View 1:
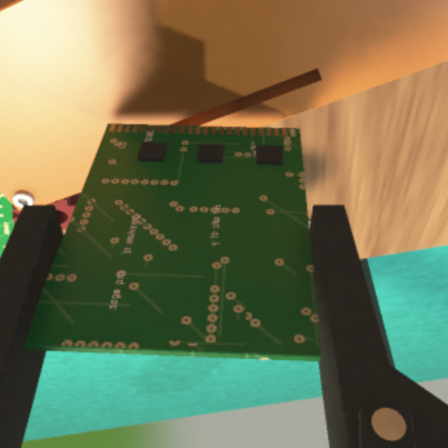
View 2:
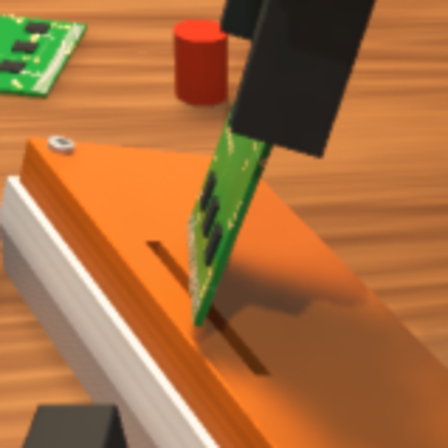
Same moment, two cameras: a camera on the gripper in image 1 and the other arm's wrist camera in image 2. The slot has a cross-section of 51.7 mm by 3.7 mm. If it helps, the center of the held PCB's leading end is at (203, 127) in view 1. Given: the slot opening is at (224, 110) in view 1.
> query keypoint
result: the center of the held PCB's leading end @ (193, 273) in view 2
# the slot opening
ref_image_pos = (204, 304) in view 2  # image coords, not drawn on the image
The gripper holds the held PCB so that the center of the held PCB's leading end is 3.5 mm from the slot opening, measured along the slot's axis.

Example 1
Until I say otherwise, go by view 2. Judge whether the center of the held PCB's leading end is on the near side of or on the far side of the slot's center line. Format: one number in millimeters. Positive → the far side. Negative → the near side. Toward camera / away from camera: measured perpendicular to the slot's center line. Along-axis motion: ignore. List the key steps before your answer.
View 2: leading end at (193, 273), slot at (204, 304)
View 1: leading end at (203, 127), slot at (224, 110)
Let g be the gap along the axis, d the offset away from view 2's camera, and s the offset to the right in view 2
s ≈ -3.8 mm
In view 2 it looks 5.2 mm out along the axis: 0.9 g + 0.43 d = 5.2
In view 1 it looks -5.4 mm across the axis (right is positive): -0.99 d + 0.12 s = -5.4
Solving: g = 3.4 mm, d = 5.0 mm
Answer: 5.0
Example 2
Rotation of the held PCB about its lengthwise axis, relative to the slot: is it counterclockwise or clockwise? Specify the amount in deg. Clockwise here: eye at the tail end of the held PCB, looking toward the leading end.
24° clockwise
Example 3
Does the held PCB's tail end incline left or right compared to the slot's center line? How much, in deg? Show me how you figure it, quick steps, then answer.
Leading end at (193, 273)
20 mm back along its center line: (228, 182)
If it were straight, that would be at (219, 181)
The difference has a component of 8.9 px right
At about 5.34 px/mm, that's 8.9 / 5.34 = 1.7 mm
Its tail end leans asin(1.7 / 20) = 5° that way, so its leading end points left
Answer: 5° right
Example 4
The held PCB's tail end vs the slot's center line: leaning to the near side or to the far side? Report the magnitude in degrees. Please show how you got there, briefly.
If it were straight, the held PCB would be seen about 65° from end-on
It's seen about 69° from end-on
Its tail end leans 69 - 65 = 4° to the far side, so its leading end points to the near side
Answer: 4° to the far side
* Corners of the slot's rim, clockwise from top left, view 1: (134, 137), (317, 68), (322, 79), (141, 147)
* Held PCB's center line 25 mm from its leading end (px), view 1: (194, 187)
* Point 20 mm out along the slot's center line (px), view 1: (223, 160)
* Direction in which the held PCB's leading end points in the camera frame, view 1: [0.05, -0.65, 0.76]
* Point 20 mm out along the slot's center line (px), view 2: (231, 213)
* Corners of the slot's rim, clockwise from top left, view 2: (143, 240), (159, 241), (272, 376), (255, 376)
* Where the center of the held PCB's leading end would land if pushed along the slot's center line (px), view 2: (188, 288)
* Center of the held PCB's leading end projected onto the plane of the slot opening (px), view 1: (203, 119)
